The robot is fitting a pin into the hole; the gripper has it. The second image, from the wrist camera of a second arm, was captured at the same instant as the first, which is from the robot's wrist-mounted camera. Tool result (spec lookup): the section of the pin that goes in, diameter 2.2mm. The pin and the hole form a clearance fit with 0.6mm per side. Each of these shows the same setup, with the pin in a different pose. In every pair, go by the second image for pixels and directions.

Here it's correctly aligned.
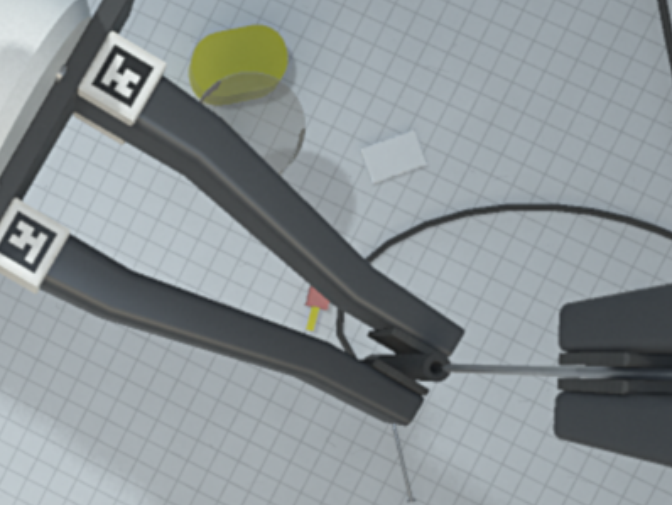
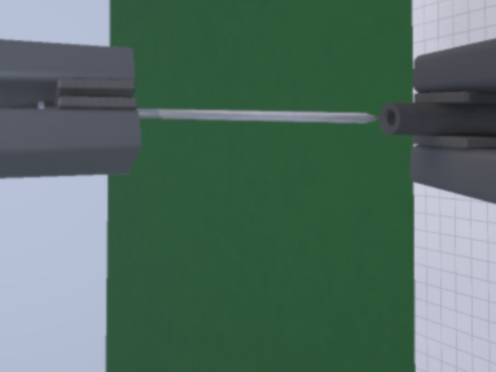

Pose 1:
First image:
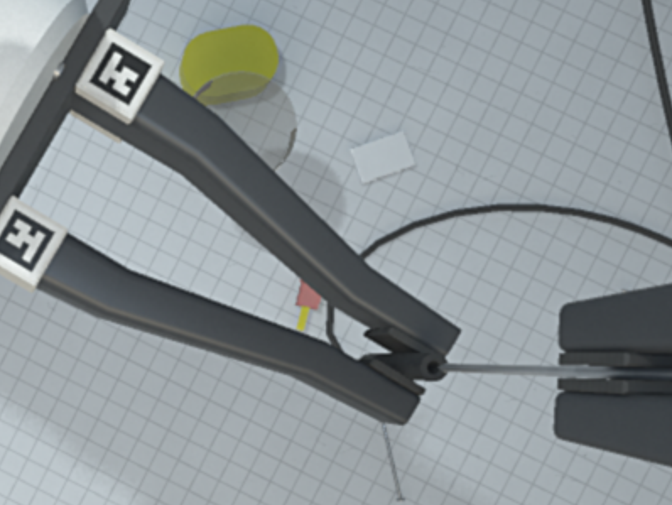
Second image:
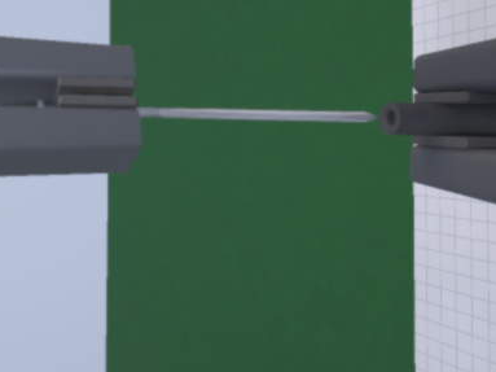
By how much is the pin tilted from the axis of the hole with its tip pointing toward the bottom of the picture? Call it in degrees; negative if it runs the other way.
0
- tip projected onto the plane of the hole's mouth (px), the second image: (390, 117)

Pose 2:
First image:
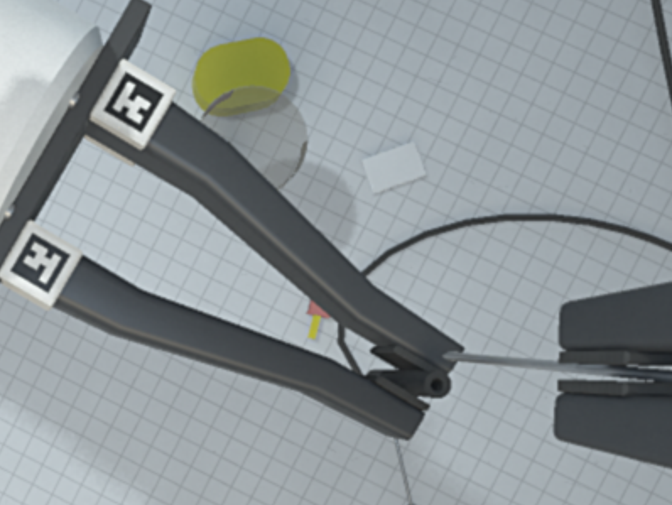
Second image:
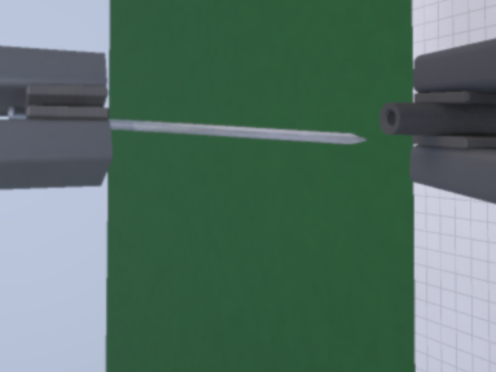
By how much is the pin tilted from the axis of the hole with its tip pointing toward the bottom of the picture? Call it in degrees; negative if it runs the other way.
2
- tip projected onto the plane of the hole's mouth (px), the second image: (409, 140)

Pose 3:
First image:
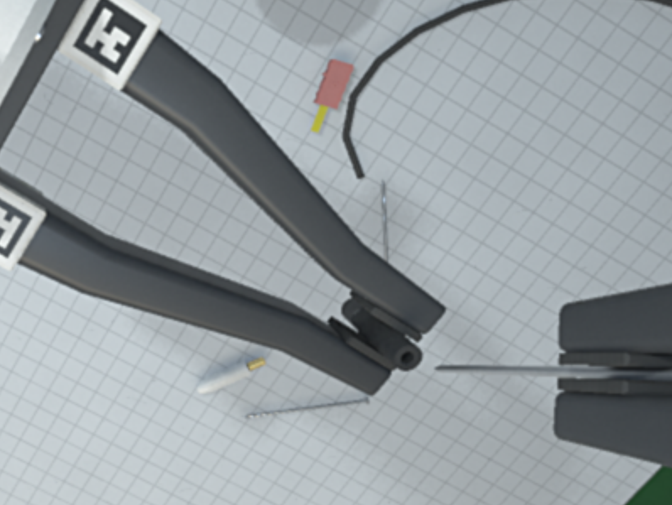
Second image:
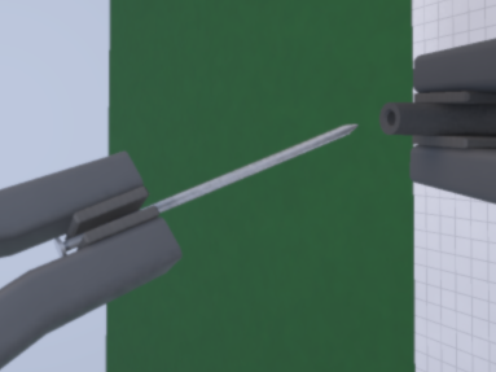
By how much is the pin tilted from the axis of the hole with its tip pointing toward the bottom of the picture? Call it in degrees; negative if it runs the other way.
-21
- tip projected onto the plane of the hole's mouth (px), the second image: (377, 125)

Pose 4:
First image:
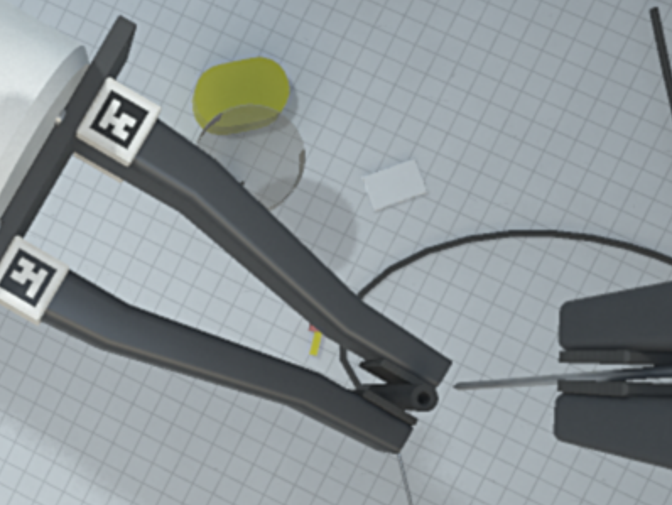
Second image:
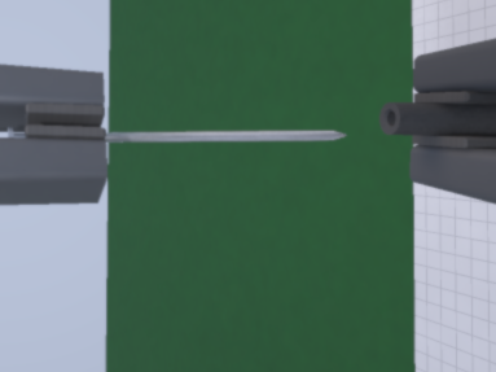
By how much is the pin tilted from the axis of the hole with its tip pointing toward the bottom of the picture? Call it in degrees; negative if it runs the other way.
-2
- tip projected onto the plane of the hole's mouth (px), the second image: (387, 136)
